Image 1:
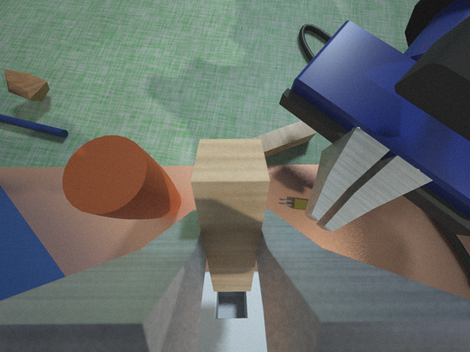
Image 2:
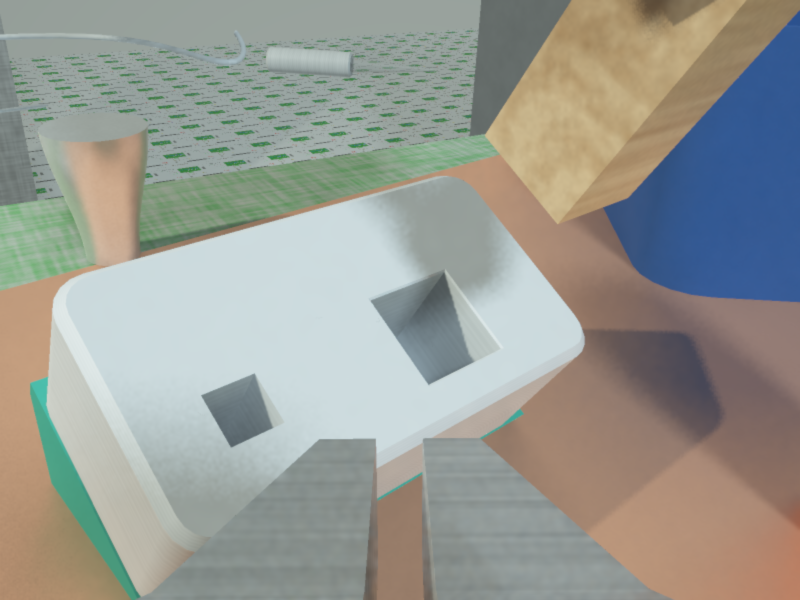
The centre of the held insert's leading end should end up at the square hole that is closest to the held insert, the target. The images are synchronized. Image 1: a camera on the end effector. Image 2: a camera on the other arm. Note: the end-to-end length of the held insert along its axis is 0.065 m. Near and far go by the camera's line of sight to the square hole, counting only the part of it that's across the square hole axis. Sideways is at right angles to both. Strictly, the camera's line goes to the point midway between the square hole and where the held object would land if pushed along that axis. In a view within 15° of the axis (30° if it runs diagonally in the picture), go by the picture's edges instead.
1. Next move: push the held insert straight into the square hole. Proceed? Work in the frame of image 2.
Yes. It's lined up and straight, so guide it straight in.

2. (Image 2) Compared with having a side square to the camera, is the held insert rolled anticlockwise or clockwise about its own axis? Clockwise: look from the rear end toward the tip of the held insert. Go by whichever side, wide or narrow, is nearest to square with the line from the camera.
Clockwise
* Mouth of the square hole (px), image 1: [231, 299]
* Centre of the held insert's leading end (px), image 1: [232, 272]
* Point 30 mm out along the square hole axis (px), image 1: [231, 280]
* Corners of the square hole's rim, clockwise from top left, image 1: [216, 283], [245, 283], [247, 317], [215, 318]
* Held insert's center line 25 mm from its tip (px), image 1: [231, 245]
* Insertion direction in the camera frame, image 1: [0.00, 0.74, 0.67]
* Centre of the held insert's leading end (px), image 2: [557, 167]
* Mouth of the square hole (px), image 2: [437, 324]
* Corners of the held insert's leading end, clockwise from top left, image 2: [484, 135], [558, 118], [627, 197], [557, 224]
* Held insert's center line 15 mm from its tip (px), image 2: [623, 82]
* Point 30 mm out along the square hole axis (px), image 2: [521, 215]
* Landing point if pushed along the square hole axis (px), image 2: [436, 325]
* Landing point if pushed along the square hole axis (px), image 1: [232, 299]
